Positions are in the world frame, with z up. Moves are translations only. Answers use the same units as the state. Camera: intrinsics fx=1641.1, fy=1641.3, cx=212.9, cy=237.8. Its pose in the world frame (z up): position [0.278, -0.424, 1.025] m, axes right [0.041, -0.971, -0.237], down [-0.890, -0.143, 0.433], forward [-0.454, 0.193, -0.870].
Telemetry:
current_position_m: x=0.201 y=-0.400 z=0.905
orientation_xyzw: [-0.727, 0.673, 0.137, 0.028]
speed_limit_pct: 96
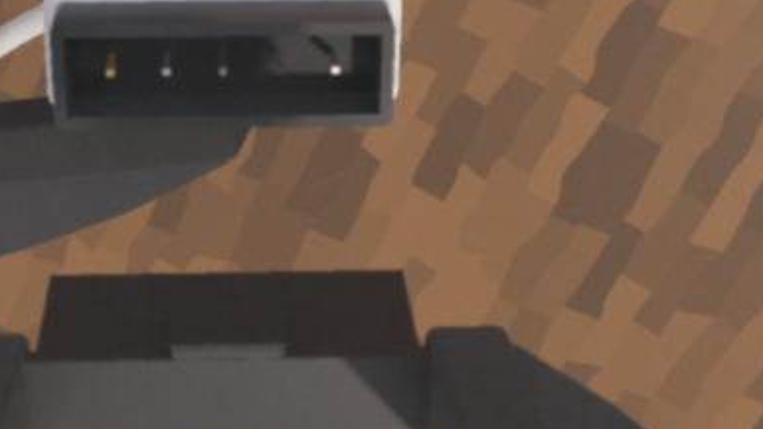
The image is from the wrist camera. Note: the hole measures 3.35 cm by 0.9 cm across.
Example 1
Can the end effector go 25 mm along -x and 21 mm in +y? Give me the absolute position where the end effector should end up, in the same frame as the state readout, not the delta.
x=0.176 y=-0.379 z=0.905

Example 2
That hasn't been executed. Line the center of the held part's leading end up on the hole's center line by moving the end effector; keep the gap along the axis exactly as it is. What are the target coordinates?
x=0.215 y=-0.399 z=0.905
